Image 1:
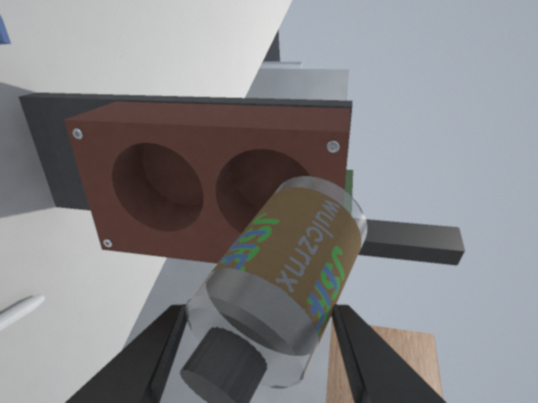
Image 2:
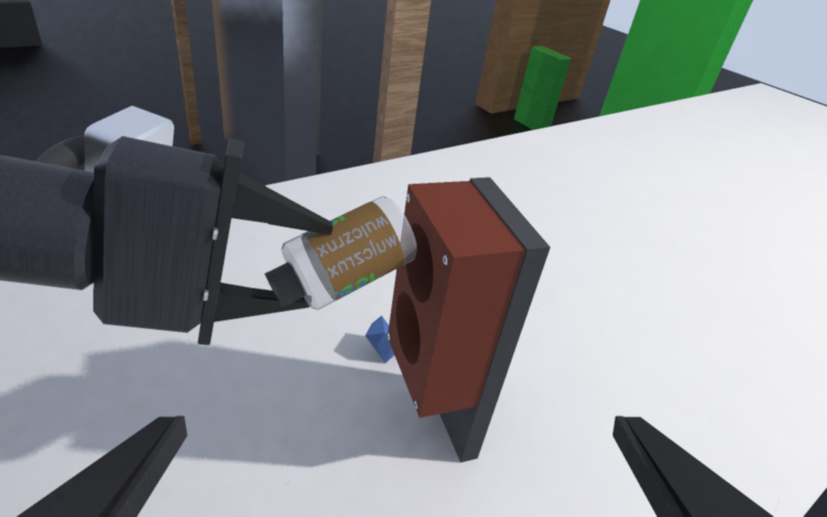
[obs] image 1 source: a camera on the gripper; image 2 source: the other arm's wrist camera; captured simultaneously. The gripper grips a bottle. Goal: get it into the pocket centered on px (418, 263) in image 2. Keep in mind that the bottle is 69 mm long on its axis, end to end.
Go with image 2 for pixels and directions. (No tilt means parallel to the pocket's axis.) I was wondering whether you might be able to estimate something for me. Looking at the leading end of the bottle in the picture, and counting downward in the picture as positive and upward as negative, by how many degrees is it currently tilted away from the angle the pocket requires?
-21°

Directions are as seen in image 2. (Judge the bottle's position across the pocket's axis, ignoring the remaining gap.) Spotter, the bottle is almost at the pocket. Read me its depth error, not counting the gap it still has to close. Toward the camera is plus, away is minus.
+12.7 mm

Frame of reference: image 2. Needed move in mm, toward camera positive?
-12.7 mm

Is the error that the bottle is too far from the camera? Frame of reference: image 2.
No

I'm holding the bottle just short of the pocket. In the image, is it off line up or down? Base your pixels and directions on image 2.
up

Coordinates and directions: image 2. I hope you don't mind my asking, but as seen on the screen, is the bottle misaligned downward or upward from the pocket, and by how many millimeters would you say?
Upward, 19.5 mm

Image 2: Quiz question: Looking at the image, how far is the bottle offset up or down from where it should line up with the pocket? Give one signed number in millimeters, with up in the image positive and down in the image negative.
+19.5 mm
